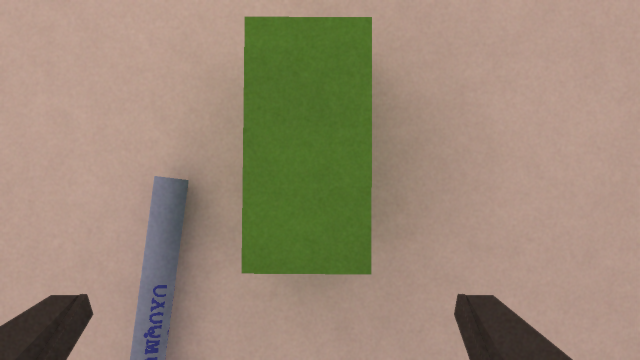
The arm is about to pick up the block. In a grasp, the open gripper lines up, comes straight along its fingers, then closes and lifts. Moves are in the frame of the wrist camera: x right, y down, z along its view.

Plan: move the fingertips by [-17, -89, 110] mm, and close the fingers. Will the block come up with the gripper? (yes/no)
no
